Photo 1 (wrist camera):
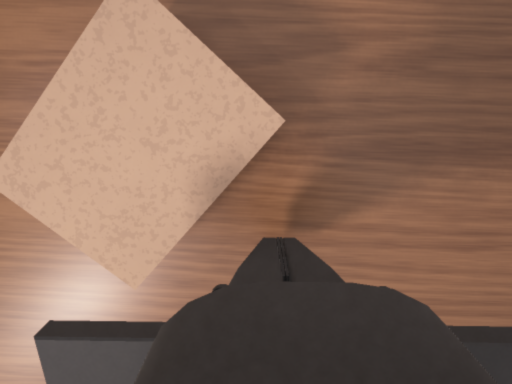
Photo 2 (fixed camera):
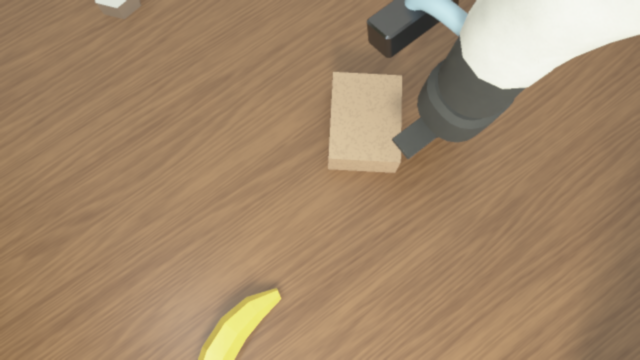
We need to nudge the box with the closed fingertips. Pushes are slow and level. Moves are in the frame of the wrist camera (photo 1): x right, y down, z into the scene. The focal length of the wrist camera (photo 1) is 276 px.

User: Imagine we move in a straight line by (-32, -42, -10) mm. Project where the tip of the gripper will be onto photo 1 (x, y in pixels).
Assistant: (203, 152)

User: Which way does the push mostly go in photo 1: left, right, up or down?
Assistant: up

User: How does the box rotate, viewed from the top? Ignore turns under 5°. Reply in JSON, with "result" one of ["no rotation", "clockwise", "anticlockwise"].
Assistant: {"result": "anticlockwise"}

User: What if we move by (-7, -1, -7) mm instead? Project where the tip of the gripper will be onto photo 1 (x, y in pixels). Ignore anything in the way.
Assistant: (262, 252)
